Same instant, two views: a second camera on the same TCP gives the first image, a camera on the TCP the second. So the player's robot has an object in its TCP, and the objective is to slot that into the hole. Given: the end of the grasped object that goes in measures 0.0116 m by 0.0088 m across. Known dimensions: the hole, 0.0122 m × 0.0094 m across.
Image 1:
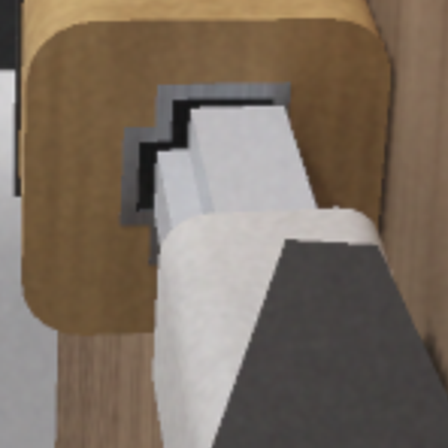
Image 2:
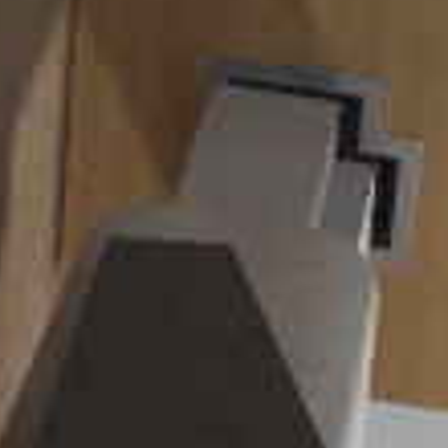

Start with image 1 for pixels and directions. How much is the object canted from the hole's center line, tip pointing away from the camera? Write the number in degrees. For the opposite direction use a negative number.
-2
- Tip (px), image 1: [232, 177]
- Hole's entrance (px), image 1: [219, 174]
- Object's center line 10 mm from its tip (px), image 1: [253, 259]
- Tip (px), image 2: [269, 189]
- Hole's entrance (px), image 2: [287, 188]
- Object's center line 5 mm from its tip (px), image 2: [255, 237]
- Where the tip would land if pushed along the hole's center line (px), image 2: [270, 185]
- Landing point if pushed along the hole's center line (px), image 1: [231, 174]
